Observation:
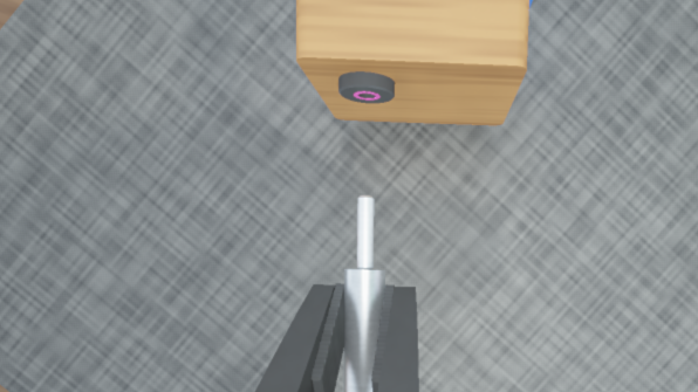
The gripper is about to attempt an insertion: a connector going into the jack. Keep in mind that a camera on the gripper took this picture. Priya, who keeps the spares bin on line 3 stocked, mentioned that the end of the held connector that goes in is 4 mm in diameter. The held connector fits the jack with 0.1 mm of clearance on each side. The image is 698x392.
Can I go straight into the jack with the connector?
Yes. It's lined up and straight, so slide it straight in.
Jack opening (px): [366, 95]
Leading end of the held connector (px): [365, 196]
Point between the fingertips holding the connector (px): [367, 303]
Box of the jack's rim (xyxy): [357, 92, 375, 98]
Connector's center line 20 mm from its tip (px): [365, 277]
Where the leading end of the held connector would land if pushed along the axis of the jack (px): [366, 95]
